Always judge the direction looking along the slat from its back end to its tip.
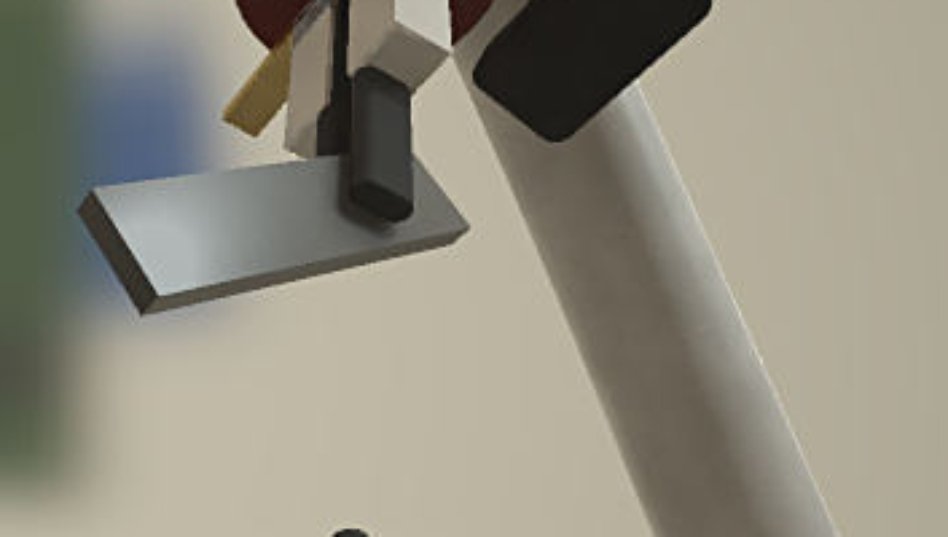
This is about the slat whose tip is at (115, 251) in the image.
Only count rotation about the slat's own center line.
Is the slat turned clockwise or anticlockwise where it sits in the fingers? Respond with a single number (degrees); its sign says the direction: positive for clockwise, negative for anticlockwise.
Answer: 0

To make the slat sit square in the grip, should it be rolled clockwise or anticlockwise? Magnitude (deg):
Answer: 0°
